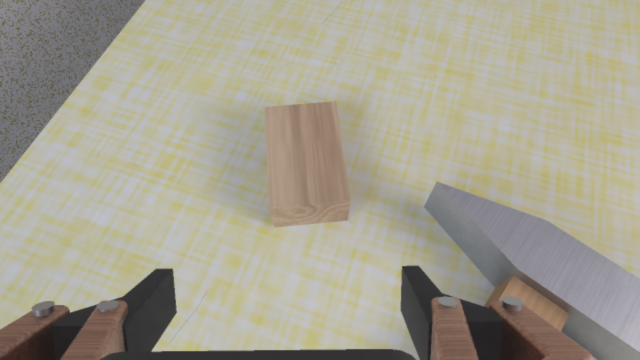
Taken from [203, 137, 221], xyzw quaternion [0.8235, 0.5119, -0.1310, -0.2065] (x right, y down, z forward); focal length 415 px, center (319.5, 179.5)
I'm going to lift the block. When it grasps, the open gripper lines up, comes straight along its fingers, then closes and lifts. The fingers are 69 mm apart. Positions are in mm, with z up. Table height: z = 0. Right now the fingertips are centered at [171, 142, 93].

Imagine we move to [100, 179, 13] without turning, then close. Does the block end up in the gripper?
Yes.

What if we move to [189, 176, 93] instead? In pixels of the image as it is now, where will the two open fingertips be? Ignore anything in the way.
[301, 294] and [528, 292]

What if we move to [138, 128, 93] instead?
[105, 220] and [313, 218]

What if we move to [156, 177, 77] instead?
[269, 223] and [453, 221]

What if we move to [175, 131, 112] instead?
[116, 307] and [385, 304]

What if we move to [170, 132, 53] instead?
[181, 326] and [360, 324]

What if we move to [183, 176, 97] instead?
[294, 273] and [522, 271]
